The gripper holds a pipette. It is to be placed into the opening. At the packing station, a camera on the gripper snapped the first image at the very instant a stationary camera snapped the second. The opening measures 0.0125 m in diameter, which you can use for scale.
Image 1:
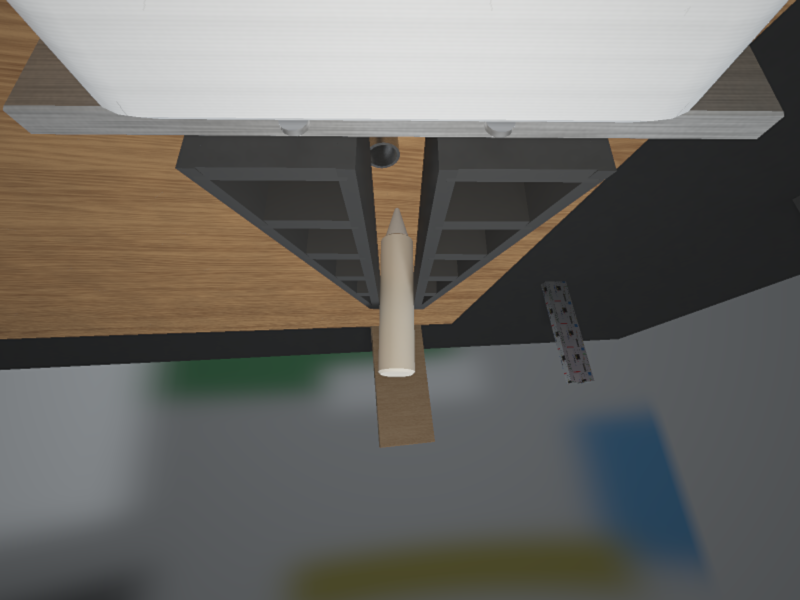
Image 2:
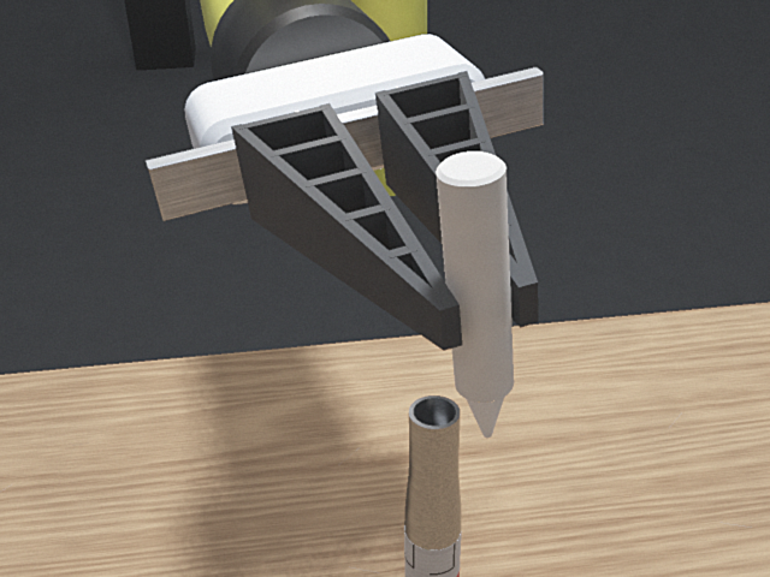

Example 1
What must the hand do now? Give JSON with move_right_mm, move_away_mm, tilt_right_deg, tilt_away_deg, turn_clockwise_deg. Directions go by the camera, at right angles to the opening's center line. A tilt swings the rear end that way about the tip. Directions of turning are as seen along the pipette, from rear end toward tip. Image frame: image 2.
{"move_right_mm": -14.8, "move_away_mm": 20.5, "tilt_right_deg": 5, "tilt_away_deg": 2, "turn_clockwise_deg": 0}
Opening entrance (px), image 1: (382, 156)
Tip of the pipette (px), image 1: (397, 209)
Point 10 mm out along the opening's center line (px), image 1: (384, 174)
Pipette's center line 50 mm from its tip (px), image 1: (396, 306)
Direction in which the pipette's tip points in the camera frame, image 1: [0.00, -0.93, 0.36]
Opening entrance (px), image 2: (434, 411)
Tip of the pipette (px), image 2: (487, 434)
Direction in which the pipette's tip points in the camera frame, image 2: [0.11, 0.82, 0.57]
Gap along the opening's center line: 10.5 mm
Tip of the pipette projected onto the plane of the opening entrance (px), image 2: (485, 463)
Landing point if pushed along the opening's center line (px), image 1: (395, 191)
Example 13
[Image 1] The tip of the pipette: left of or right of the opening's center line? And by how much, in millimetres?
Right, 3.9 mm
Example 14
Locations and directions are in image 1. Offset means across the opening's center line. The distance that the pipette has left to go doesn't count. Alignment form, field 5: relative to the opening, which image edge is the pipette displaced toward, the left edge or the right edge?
Right edge
